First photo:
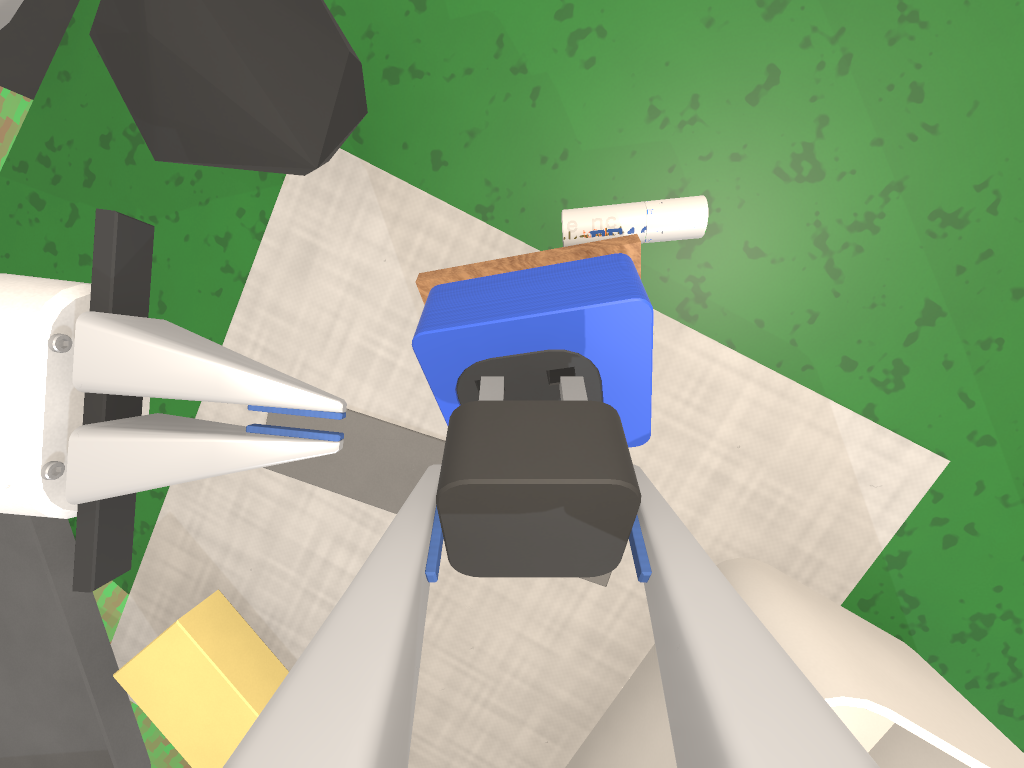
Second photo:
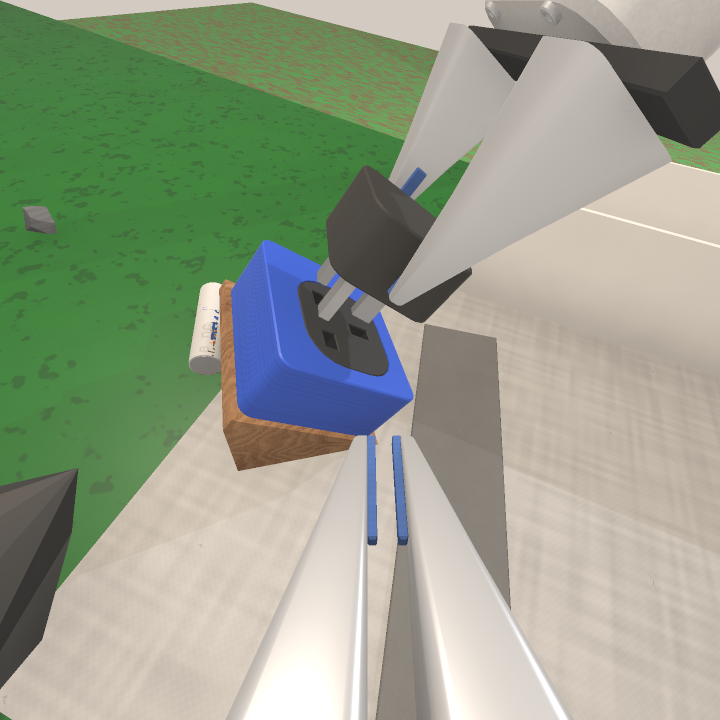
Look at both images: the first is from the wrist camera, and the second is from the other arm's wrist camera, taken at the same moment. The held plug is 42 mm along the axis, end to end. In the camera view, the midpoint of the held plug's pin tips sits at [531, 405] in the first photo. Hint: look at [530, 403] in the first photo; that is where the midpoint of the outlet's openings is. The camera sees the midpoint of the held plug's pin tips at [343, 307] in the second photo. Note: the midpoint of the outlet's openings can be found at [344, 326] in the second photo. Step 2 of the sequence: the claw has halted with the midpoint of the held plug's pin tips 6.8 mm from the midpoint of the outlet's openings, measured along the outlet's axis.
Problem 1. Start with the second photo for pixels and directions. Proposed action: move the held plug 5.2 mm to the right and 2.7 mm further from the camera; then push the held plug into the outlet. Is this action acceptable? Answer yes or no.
No. Twist the held plug 11 deg anticlockwise, as seen from its tail end. Then make that move, and slide it straight in.

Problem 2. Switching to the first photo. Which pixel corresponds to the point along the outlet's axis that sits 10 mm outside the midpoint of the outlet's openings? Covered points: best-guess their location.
[530, 426]

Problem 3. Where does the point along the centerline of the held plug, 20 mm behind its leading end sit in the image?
[533, 458]

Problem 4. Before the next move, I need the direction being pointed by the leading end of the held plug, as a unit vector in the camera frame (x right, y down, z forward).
[0.00, -0.65, 0.76]

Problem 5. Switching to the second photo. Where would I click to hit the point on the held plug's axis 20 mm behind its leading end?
[376, 267]

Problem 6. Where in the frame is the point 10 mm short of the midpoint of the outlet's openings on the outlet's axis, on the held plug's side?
[360, 309]

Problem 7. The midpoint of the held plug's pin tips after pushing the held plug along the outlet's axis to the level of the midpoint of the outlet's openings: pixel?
[332, 319]

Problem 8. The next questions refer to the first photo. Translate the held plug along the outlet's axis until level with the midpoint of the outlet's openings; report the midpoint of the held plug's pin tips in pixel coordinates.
[530, 389]

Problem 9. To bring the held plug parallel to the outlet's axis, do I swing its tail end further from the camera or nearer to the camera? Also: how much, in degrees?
1 deg further
